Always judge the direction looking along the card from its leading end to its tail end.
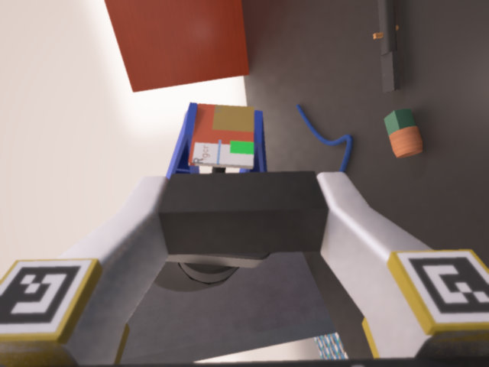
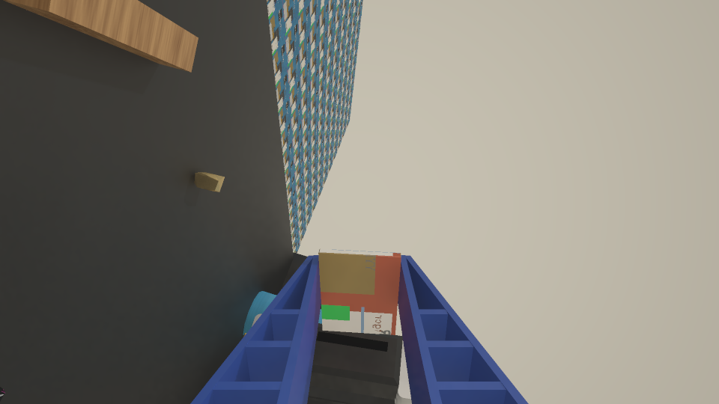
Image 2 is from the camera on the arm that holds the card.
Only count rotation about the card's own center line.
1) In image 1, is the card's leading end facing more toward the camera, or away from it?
toward
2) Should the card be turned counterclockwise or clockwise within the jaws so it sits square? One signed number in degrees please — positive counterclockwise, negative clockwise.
-4
